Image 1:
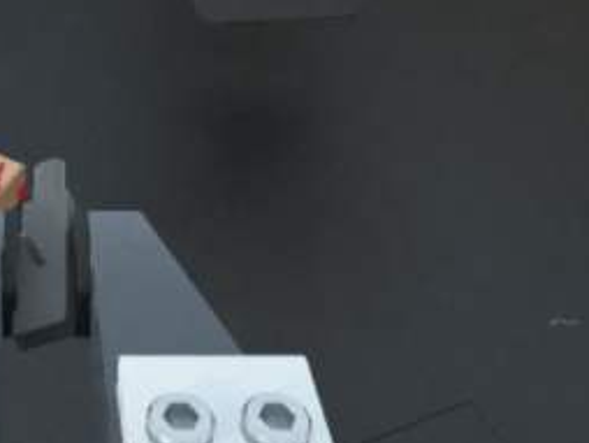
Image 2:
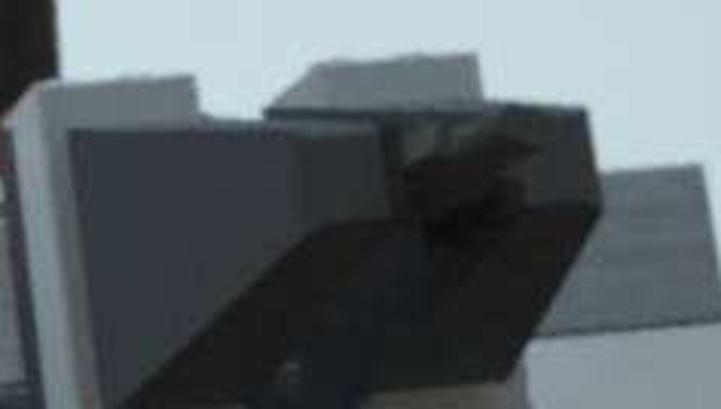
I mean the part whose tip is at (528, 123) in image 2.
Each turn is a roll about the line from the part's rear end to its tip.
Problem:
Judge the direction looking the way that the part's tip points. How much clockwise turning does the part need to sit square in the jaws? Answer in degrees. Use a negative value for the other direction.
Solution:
+24

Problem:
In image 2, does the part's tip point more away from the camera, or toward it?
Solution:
Toward

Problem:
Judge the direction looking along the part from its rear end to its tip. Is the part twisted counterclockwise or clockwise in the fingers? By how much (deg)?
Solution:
24° counterclockwise
